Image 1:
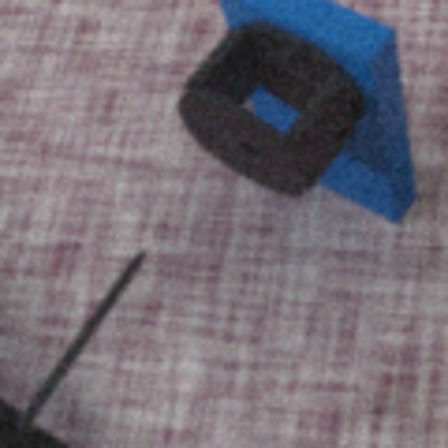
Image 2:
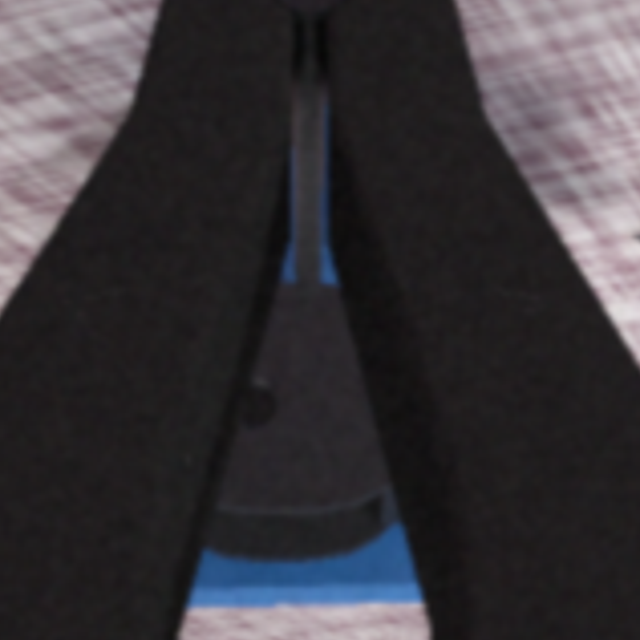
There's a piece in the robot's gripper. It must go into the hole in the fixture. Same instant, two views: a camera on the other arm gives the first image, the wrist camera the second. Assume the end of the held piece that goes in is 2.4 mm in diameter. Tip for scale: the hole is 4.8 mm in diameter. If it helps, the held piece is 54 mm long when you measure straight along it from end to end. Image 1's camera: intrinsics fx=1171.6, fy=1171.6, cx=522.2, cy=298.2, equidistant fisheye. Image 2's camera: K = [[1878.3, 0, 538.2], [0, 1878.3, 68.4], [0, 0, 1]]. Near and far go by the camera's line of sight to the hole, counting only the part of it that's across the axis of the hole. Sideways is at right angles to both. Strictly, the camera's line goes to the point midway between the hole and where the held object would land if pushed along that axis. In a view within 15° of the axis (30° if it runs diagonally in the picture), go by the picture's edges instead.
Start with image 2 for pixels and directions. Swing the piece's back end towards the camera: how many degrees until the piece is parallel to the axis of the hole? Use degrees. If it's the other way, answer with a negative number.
2

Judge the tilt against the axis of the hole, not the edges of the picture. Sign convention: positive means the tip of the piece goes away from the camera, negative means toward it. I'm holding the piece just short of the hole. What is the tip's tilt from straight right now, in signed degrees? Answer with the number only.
-2
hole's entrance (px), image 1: [253, 152]
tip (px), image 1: [146, 249]
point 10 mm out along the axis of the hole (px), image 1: [223, 191]
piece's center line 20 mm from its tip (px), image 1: [84, 336]
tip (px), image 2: [307, 303]
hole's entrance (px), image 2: [251, 403]
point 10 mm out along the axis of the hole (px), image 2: [250, 369]
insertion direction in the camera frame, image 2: [-0.12, 0.50, 0.86]
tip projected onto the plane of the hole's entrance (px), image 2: [304, 402]
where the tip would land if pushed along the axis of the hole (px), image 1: [231, 140]
